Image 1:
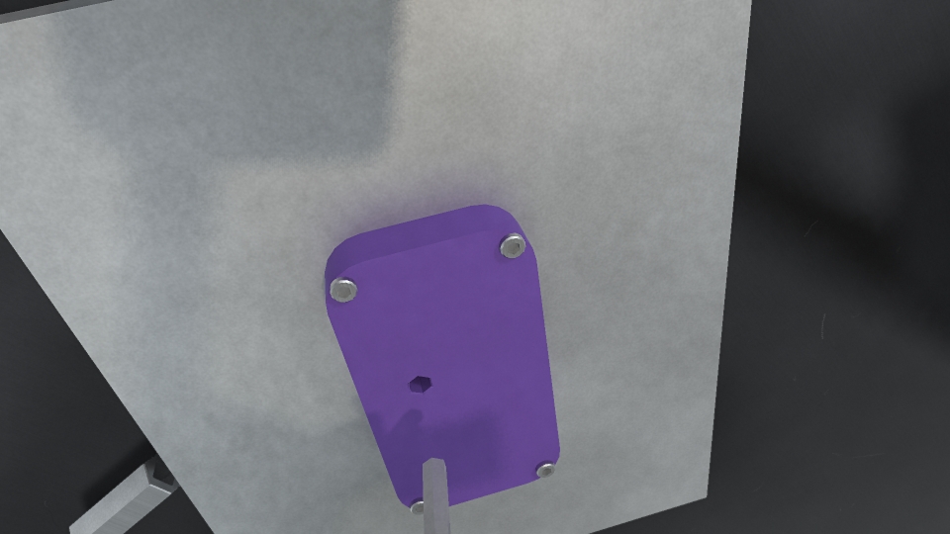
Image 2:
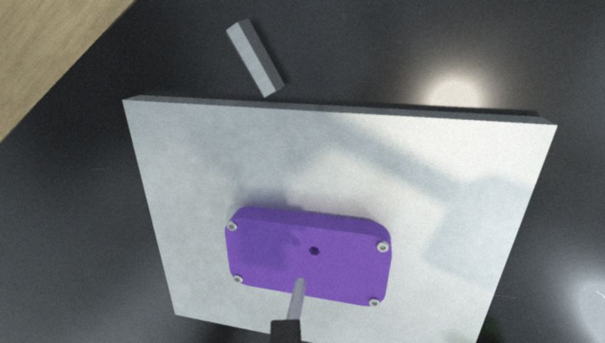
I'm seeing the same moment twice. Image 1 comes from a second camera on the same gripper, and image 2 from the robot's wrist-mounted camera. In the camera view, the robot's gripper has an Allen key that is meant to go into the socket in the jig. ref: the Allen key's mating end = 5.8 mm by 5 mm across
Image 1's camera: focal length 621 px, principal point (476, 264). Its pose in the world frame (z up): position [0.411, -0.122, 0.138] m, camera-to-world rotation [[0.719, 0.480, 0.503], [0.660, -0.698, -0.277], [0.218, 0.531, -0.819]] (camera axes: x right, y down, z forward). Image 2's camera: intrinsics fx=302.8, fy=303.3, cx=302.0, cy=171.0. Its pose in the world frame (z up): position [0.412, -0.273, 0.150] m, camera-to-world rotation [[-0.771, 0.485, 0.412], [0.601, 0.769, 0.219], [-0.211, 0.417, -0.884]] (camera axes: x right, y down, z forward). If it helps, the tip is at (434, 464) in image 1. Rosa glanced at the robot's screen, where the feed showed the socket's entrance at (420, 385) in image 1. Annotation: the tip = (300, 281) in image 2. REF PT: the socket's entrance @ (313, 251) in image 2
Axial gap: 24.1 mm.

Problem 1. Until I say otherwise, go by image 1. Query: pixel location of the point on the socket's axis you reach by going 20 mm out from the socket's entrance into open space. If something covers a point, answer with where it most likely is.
(432, 444)
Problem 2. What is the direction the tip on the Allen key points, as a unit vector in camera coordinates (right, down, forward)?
[-0.09, -0.49, 0.86]
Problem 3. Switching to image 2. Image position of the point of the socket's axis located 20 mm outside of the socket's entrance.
(306, 277)
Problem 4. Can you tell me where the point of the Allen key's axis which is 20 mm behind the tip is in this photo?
(294, 313)
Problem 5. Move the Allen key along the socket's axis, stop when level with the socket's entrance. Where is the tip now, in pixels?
(310, 249)
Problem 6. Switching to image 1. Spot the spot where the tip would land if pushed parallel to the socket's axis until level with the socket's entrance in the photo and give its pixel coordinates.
(419, 392)
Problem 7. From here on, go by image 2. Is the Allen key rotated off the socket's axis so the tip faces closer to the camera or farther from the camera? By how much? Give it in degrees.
Farther, 7 degrees
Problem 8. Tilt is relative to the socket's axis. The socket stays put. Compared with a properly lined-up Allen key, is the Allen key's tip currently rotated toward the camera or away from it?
The tip is rotated 7° away from the camera.
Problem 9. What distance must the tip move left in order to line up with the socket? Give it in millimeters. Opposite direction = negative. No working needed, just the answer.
-2.2
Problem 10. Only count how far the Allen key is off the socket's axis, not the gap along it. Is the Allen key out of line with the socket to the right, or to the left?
left
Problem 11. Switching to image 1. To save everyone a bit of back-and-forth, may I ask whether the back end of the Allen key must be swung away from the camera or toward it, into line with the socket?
Away
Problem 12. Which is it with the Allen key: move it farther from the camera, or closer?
Move it closer to the camera, 2.1 mm.
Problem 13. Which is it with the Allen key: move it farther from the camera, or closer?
Move it closer to the camera, 2.1 mm.
